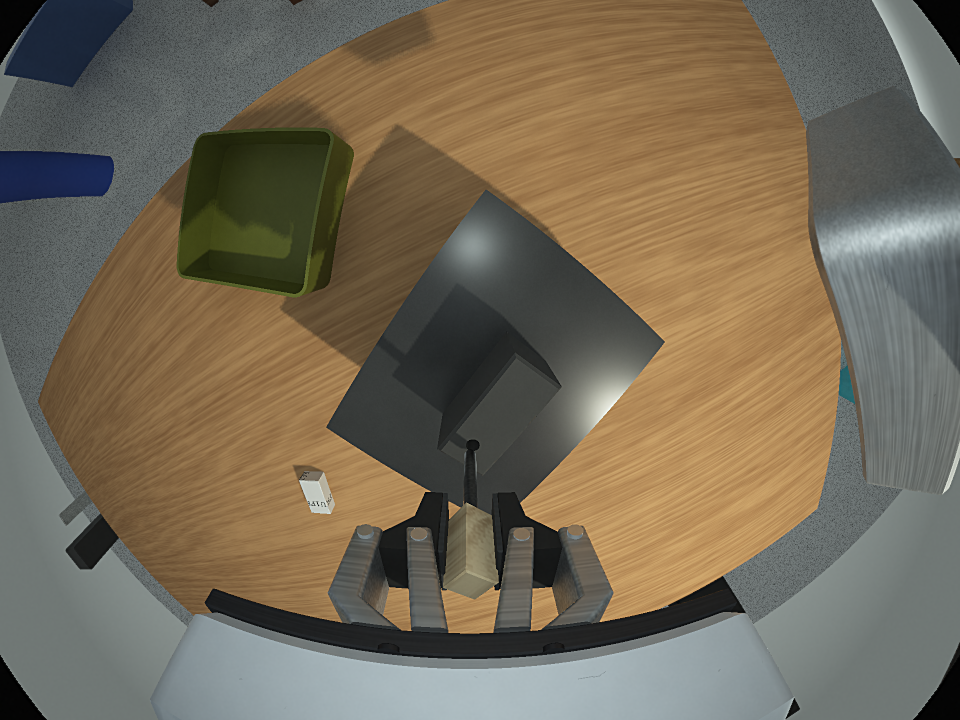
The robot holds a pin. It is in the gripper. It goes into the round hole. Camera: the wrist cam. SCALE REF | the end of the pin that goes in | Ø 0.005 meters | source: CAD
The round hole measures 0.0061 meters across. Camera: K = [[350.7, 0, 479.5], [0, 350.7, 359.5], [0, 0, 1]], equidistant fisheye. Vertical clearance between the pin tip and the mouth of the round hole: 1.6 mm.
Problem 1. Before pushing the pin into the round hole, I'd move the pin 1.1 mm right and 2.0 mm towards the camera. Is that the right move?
Yes. It's already straight, so go ahead.
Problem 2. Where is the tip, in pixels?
[470, 451]
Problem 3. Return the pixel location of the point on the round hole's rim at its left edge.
[465, 445]
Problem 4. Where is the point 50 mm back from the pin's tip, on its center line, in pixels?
[470, 535]
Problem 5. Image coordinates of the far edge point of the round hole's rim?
[472, 451]
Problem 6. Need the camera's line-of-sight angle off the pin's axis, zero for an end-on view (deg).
33 degrees
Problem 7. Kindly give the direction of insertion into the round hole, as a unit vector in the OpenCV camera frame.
[-0.02, -0.31, 0.95]
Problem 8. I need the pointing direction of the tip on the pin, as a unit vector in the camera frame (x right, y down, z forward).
[-0.02, -0.31, 0.95]
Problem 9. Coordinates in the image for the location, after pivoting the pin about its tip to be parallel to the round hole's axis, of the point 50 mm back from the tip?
[470, 535]
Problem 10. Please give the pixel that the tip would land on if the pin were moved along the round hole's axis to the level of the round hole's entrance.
[470, 449]
